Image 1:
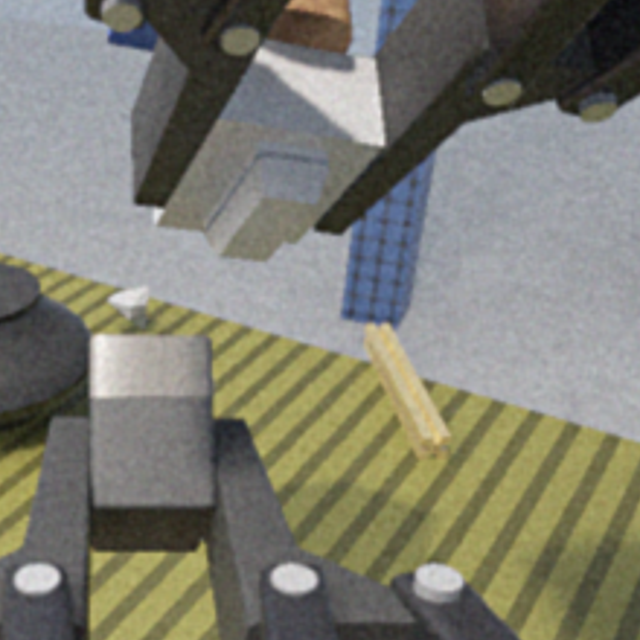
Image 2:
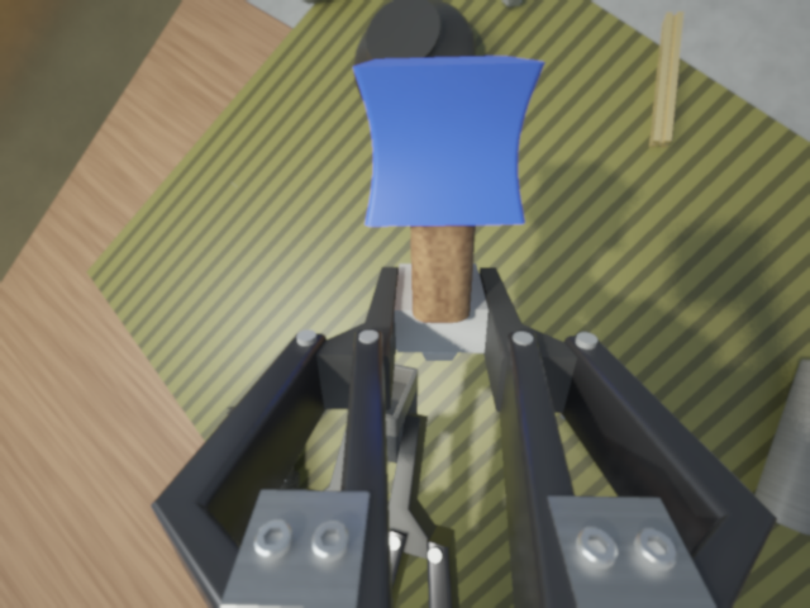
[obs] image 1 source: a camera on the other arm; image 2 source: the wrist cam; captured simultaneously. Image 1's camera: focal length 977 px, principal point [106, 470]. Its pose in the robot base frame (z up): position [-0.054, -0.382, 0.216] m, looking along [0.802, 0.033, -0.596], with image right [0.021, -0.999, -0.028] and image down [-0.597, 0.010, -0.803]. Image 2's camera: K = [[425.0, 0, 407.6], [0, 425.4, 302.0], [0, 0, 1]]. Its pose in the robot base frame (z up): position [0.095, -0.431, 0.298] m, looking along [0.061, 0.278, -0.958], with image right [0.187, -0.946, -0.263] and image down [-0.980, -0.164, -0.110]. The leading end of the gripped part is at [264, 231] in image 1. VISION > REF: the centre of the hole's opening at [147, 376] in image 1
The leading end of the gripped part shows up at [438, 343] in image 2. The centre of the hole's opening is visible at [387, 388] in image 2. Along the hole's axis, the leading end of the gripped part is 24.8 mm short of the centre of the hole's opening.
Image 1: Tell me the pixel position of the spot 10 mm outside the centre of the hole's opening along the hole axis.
[146, 315]
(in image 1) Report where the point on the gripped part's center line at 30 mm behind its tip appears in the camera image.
[253, 71]
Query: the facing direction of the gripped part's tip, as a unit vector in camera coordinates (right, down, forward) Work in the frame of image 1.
[0.02, 0.96, -0.29]
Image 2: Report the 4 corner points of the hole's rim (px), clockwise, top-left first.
[383, 364], [412, 370], [393, 414], [360, 407]
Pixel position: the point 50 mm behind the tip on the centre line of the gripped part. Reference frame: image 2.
[440, 200]
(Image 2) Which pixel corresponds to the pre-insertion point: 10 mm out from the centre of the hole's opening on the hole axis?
[387, 367]
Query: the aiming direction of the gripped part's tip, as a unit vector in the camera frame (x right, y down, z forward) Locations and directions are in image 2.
[0.02, 0.86, 0.52]
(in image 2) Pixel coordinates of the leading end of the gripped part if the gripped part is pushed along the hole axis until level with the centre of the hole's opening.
[436, 396]
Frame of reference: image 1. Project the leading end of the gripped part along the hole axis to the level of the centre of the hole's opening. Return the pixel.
[272, 377]
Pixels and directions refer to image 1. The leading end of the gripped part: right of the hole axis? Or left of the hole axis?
Right
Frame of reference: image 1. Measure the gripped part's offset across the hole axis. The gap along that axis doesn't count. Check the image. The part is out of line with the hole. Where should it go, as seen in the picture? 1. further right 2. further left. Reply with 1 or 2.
2
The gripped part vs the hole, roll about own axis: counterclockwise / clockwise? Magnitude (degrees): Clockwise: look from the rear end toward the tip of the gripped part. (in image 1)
Counterclockwise, 15 deg
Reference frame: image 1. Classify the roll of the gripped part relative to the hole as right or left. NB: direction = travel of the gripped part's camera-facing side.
Right
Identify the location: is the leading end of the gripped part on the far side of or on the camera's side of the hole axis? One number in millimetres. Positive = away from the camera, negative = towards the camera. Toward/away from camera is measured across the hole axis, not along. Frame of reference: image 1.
2.7
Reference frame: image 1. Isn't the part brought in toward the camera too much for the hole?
No
